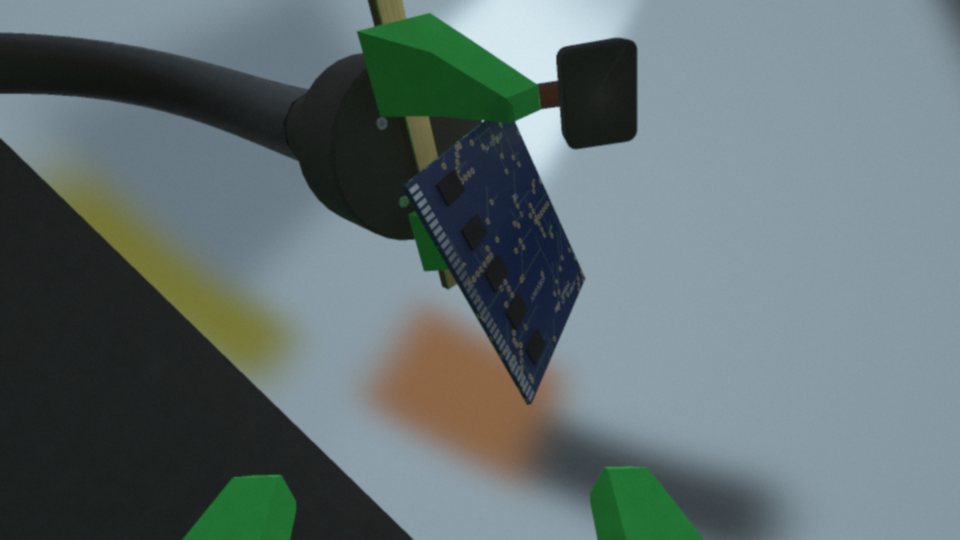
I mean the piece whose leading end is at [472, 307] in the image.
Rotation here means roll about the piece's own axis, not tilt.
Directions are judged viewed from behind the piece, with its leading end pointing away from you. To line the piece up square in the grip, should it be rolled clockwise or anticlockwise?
anticlockwise
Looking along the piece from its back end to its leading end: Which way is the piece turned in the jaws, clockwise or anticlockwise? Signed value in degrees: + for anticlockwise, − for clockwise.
-19
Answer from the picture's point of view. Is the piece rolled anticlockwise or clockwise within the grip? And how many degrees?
anticlockwise, 19 degrees
